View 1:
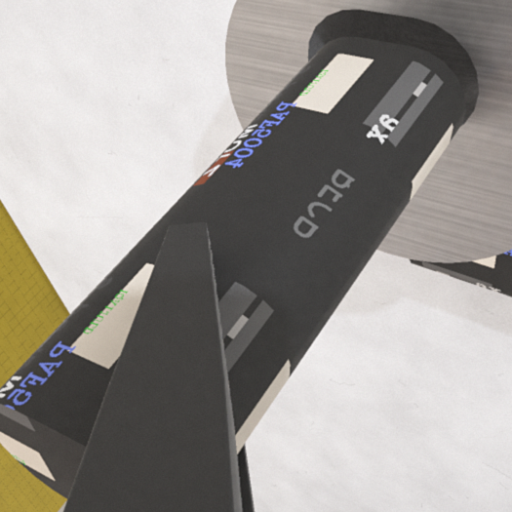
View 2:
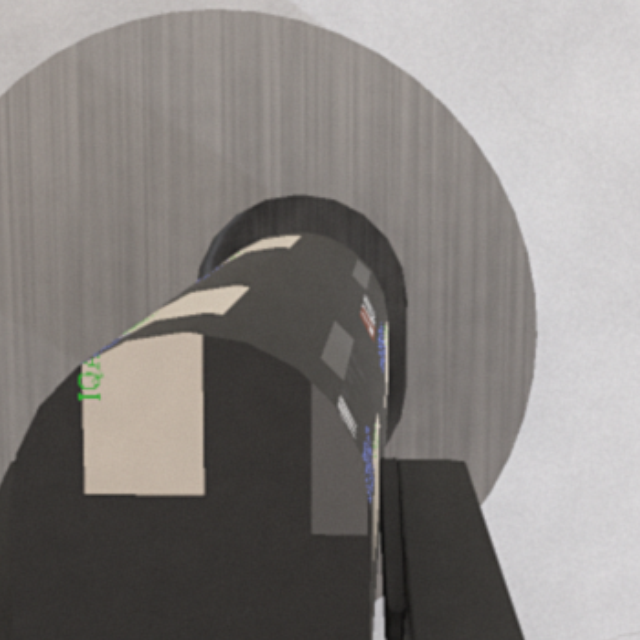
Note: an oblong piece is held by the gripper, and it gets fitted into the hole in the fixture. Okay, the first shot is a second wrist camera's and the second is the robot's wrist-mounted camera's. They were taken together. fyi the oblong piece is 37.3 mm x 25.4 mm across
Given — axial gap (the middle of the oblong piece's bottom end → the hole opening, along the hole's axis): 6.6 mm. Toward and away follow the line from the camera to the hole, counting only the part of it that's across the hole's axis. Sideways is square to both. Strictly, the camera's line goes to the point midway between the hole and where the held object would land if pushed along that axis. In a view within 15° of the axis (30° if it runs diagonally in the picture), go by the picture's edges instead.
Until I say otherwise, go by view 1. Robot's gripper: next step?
Move the oblong piece 1.9 mm left. Then push it straight in.
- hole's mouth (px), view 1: [388, 74]
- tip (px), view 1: [385, 92]
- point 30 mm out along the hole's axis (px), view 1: [327, 148]
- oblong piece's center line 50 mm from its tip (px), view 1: [272, 231]
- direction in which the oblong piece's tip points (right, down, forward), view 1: [0.52, -0.65, 0.56]
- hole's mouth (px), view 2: [300, 342]
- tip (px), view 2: [297, 365]
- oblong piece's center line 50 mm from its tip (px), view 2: [265, 434]
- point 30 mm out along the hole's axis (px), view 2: [286, 375]
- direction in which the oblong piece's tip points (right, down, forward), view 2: [0.06, -0.16, 0.99]
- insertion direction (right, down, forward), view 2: [0.05, -0.16, 0.99]
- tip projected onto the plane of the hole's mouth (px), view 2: [300, 358]
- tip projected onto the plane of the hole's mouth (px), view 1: [398, 77]
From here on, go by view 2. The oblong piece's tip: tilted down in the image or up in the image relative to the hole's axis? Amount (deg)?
0°
